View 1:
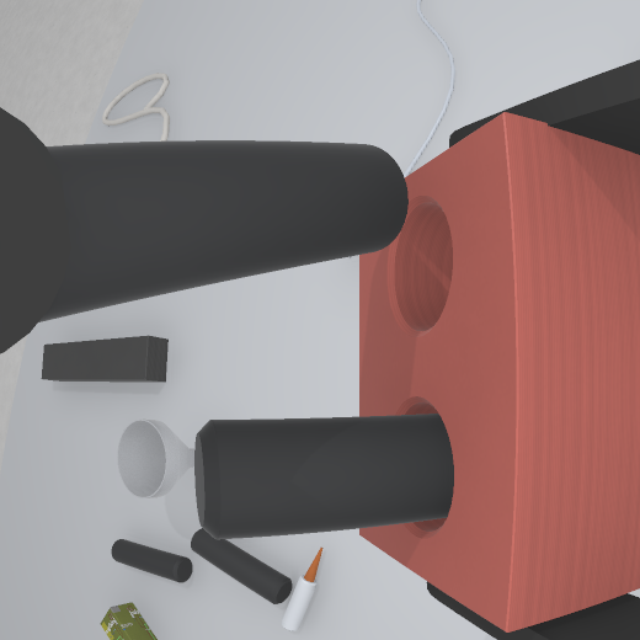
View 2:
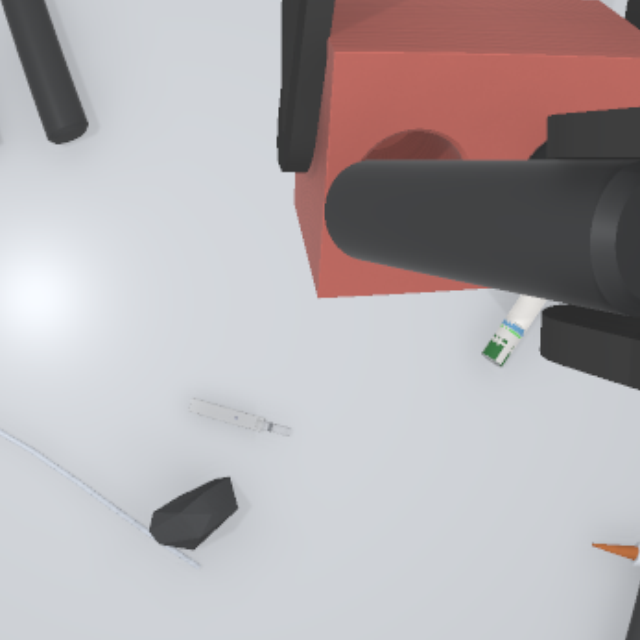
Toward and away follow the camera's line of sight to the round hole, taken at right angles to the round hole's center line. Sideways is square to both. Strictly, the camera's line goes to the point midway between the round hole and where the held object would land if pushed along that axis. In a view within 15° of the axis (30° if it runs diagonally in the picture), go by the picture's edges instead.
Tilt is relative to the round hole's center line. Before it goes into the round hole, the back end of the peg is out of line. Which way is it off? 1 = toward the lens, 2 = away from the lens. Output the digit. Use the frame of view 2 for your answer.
1
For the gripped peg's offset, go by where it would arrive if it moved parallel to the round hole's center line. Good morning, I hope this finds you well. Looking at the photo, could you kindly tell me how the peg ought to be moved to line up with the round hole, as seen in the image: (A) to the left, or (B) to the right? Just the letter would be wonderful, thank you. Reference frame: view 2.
B
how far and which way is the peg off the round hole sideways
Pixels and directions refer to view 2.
10.3 mm left
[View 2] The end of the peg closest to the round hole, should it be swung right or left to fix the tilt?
It should be swung right.
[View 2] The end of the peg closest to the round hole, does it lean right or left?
It leans left.
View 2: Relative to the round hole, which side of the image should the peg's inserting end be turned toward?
Right
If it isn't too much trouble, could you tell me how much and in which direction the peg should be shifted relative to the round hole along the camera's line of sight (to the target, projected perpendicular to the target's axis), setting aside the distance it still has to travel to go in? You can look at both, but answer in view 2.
4.8 mm away from the camera
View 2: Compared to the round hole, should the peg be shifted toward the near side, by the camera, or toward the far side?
Toward the far side, 4.8 mm.
